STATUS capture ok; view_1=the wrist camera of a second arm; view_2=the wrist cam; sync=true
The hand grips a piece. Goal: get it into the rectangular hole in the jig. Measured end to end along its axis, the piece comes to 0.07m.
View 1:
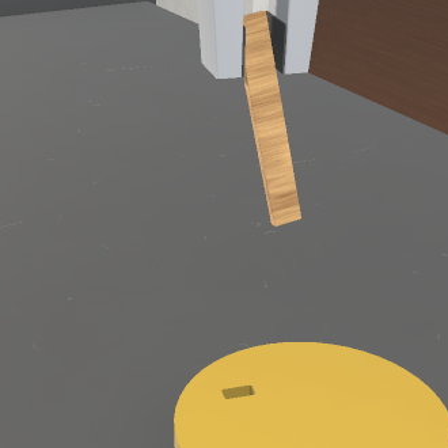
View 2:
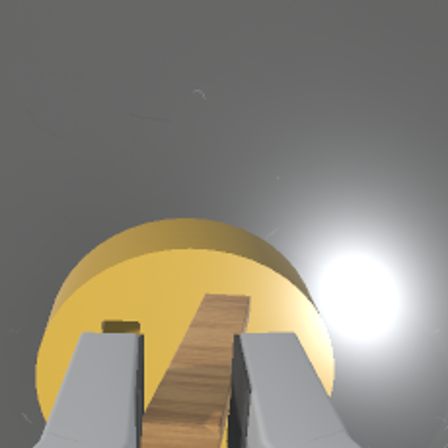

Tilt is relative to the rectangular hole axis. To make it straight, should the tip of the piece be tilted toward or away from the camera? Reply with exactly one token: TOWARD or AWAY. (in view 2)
TOWARD
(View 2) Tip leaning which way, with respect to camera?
Away from the camera.
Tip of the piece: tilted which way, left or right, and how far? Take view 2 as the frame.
10° to the right
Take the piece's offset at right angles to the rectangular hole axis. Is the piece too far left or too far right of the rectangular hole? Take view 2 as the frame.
right
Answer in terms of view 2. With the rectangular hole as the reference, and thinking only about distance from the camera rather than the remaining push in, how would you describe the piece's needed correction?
Further from the camera
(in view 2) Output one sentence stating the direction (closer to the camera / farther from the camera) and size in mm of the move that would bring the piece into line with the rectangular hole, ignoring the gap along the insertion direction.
Move it 32 mm farther from the camera.
